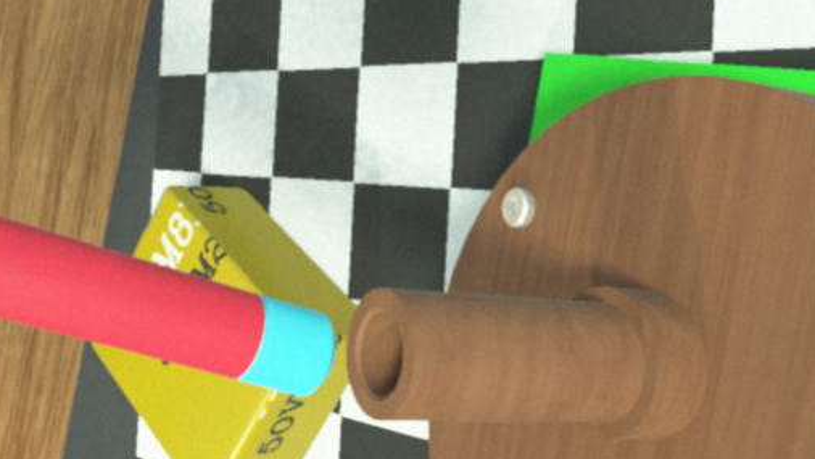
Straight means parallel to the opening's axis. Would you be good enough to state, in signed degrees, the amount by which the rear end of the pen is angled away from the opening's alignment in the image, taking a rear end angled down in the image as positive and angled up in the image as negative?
-12°

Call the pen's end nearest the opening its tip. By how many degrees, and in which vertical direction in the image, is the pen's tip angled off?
12° down

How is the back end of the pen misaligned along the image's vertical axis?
Tilted up

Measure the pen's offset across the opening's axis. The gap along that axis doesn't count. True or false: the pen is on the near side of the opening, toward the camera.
True

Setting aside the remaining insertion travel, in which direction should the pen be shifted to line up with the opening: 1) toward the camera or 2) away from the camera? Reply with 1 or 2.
2

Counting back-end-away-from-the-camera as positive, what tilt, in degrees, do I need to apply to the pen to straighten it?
2 degrees

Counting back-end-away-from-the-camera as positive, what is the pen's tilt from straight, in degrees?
-2 degrees
